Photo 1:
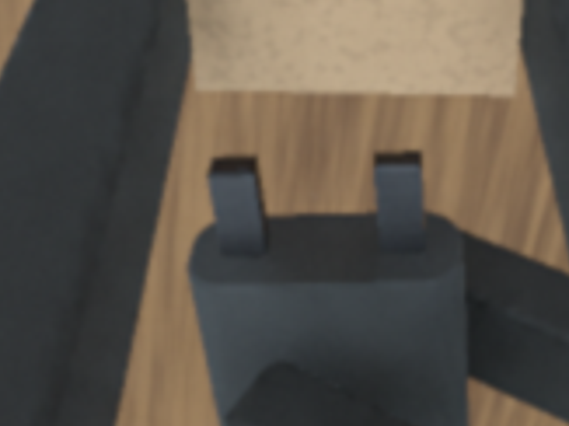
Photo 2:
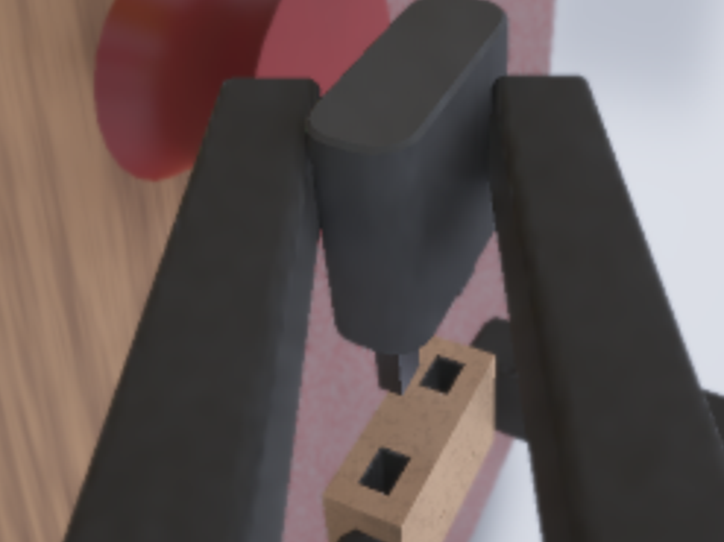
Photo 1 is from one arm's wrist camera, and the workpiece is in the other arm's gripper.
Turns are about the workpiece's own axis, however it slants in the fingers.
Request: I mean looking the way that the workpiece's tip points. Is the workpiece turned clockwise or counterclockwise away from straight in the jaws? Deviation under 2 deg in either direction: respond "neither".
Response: clockwise
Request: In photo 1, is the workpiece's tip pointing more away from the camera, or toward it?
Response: toward
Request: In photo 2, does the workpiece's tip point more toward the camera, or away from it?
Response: away
